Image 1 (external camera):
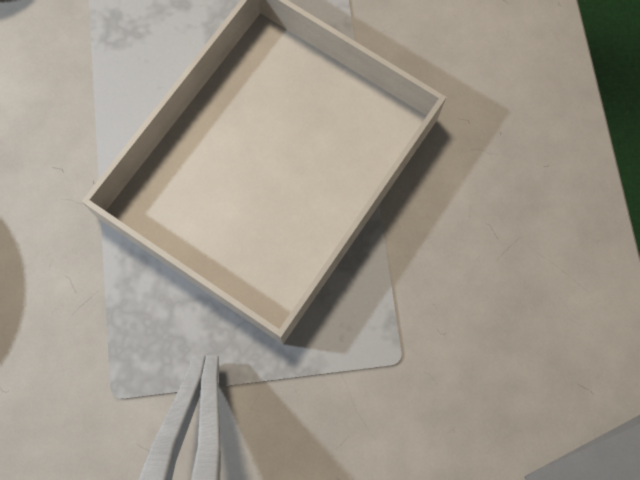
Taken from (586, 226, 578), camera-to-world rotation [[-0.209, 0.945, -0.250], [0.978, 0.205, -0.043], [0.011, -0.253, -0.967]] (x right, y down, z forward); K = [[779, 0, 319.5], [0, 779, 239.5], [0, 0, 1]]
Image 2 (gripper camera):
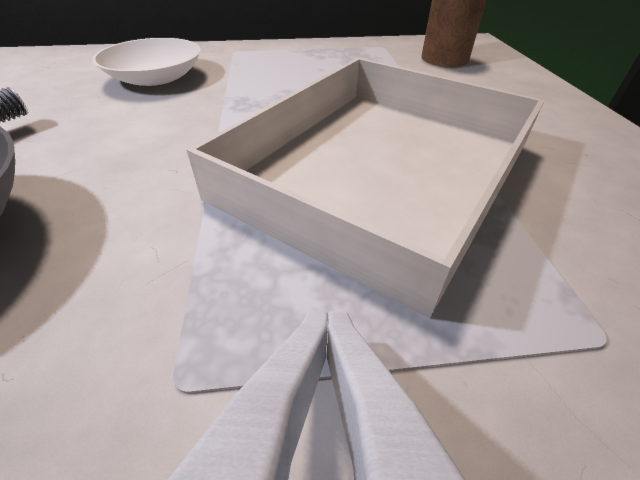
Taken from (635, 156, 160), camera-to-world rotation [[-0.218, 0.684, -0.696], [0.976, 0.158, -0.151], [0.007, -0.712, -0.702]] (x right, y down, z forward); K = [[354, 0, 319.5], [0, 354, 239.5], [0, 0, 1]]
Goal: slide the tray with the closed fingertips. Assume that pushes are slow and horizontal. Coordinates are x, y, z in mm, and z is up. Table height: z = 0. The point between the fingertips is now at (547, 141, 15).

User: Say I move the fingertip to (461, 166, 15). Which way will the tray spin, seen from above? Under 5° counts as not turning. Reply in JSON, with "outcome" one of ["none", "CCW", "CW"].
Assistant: {"outcome": "CCW"}

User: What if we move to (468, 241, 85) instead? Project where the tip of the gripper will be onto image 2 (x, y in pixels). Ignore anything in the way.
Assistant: (590, 130)

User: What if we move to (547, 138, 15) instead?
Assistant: (322, 326)

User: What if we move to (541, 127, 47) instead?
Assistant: (300, 267)

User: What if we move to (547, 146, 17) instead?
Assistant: (338, 327)

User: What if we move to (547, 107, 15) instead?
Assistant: (259, 313)
